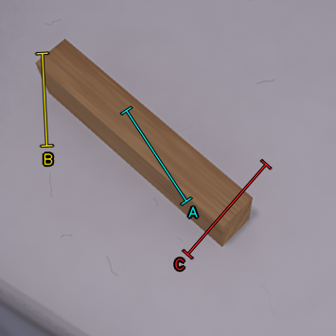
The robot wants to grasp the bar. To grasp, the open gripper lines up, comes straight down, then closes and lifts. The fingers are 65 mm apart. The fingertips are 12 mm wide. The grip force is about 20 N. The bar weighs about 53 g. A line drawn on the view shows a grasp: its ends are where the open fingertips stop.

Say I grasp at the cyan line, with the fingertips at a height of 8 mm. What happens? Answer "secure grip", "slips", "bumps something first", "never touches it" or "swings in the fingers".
bumps something first
